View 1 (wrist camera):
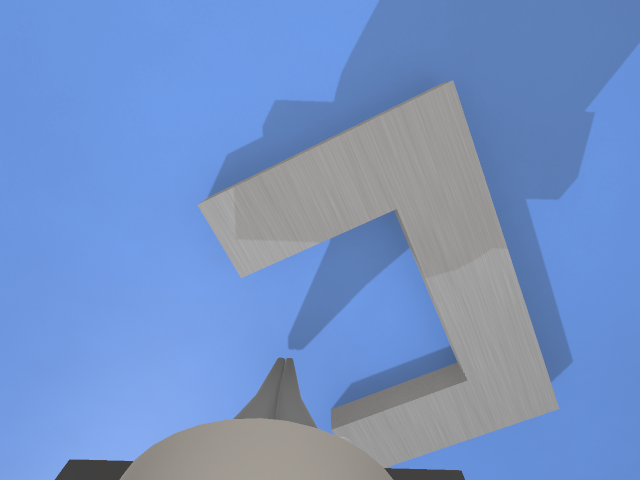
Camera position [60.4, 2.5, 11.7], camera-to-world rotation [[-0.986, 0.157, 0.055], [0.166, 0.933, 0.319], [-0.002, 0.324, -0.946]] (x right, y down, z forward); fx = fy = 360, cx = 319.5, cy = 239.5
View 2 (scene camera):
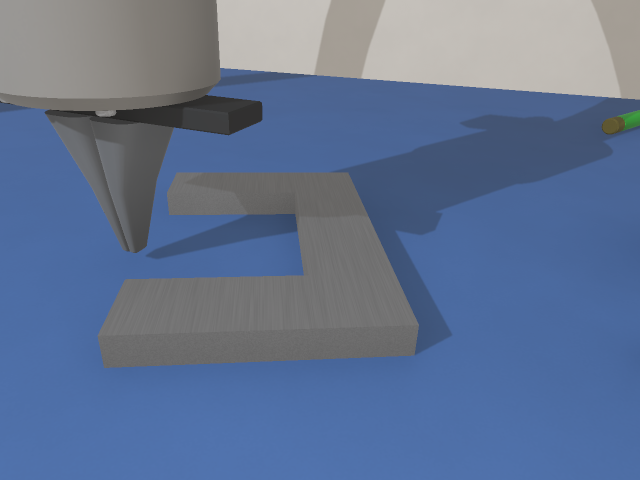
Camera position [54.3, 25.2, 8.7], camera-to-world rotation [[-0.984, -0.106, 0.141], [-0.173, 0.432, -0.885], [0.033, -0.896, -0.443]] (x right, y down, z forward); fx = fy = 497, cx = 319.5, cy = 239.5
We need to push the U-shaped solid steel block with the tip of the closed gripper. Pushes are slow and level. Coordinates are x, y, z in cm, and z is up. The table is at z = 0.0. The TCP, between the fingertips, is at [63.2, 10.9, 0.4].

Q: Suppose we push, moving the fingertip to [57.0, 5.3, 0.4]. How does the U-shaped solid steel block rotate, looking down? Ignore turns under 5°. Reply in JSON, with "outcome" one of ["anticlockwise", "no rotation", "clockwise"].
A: {"outcome": "clockwise"}

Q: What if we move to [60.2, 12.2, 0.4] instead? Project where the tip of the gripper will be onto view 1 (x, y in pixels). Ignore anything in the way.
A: [367, 380]
